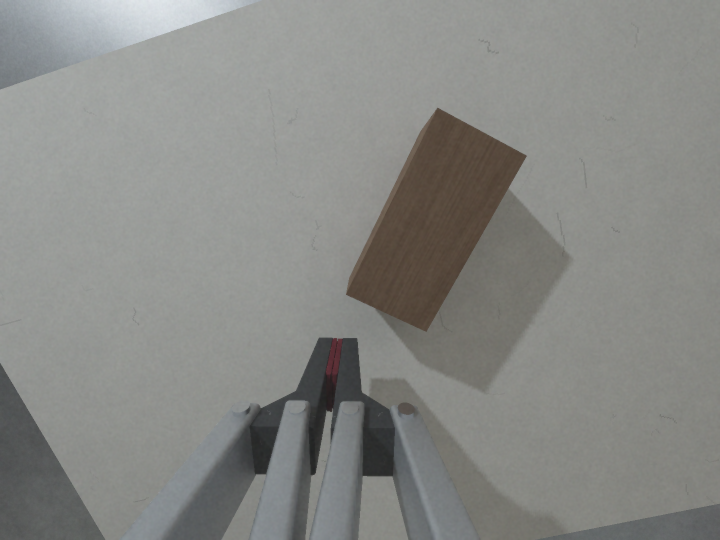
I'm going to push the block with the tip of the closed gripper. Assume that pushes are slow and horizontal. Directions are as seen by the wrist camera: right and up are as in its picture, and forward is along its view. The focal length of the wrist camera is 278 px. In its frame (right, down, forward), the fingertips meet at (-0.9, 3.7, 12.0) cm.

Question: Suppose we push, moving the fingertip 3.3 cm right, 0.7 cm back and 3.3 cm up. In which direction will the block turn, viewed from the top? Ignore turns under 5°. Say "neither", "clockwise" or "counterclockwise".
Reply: counterclockwise

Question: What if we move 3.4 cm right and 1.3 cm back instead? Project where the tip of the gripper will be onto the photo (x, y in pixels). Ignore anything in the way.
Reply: (422, 365)
